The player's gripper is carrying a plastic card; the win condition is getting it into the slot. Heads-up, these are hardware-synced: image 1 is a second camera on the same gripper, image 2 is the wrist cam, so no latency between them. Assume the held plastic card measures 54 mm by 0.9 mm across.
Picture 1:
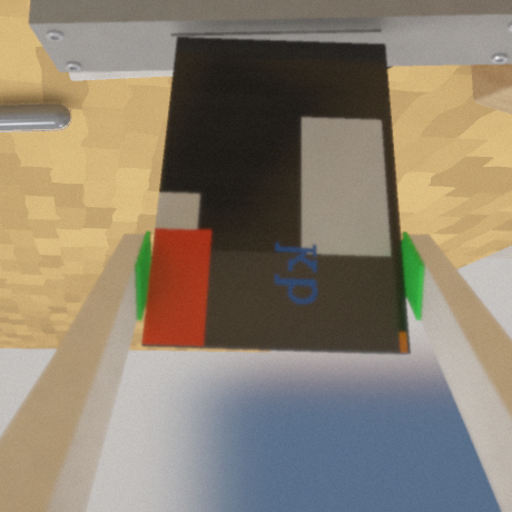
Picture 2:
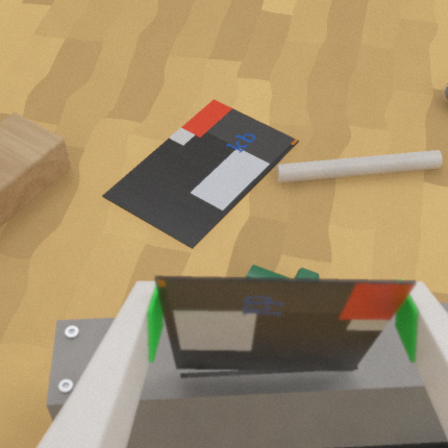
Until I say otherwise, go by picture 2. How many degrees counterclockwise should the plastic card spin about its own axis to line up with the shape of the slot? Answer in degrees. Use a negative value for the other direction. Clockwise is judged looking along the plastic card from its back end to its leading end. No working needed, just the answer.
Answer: 3
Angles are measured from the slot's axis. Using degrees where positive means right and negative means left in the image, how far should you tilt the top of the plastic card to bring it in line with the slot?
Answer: -3°
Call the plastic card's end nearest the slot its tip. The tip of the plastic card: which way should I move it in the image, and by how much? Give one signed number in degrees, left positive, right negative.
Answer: -3°
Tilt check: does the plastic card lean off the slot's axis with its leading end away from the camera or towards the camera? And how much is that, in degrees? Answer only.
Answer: away, 18°
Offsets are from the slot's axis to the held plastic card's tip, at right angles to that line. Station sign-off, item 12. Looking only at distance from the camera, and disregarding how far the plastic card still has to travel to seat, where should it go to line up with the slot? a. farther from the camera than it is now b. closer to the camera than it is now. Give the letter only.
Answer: a
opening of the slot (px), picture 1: [275, 32]
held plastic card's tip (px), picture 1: [281, 40]
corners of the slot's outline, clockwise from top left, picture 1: [172, 33], [379, 29], [378, 32], [173, 36]
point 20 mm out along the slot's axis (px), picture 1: [276, 104]
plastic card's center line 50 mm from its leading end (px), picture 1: [278, 201]
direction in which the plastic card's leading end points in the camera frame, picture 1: [0.03, -0.82, 0.58]
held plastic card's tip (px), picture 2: [265, 369]
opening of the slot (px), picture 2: [269, 371]
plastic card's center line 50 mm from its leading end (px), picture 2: [275, 325]
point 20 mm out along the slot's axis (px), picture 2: [270, 335]
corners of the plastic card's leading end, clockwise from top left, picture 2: [181, 366], [348, 368], [348, 371], [180, 369]
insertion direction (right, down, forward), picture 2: [-0.01, 0.65, 0.76]
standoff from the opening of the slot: 2.7 mm
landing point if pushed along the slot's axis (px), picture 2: [265, 373]
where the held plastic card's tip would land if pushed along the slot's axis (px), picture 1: [281, 31]
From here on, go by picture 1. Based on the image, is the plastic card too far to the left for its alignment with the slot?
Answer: No
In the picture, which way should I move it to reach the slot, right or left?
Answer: left
